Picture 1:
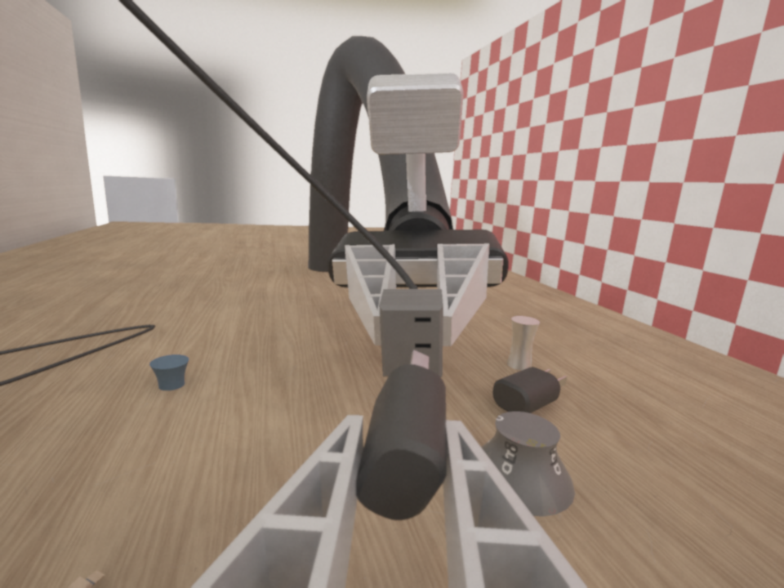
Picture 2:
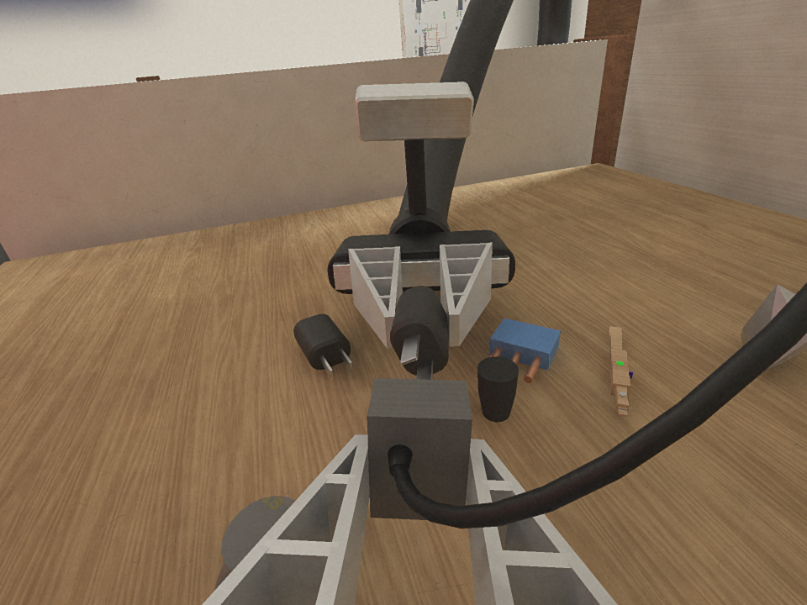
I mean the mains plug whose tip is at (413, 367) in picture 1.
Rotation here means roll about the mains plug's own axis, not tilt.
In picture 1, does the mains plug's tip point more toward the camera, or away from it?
Away
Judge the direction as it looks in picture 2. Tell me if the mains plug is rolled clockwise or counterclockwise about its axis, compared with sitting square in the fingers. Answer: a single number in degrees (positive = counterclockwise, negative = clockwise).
23
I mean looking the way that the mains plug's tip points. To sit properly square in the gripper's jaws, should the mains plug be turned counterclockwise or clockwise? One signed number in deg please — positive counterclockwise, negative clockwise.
23
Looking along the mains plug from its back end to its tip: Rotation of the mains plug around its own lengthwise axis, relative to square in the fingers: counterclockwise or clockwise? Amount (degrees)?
Clockwise, 23°
